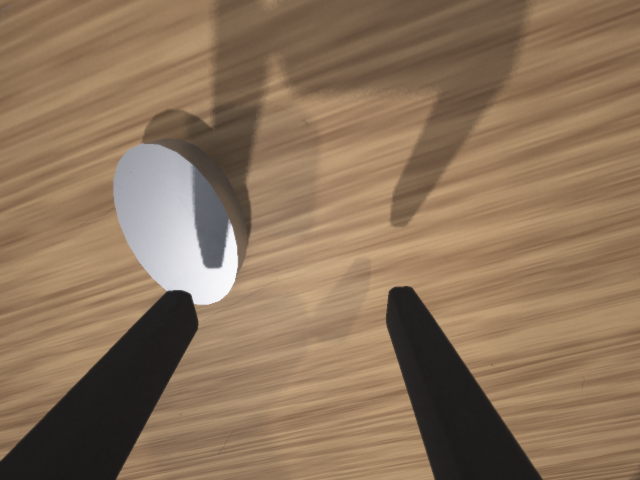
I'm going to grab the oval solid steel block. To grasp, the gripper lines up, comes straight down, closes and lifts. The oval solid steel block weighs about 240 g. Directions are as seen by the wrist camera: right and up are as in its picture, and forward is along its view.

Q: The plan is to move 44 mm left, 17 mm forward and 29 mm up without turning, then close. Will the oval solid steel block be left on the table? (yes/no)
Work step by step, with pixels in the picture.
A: Open fingertips: (98, 223) and (260, 220)
Their height above the table: 8 mm
Way in: clear.
The fingers overlap it by 8 mm from their tips.
Width at the pads: 39 mm
Once gripped, the pads press on it head-on.
Weight: about 240 g
Center of mass: (188, 226), 1 mm horizontally from the middle of where it's gripped
The pads can hold that.
Answer: no

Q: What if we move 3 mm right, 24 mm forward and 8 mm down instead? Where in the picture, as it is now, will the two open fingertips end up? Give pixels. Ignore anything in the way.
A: (227, 313) and (378, 311)
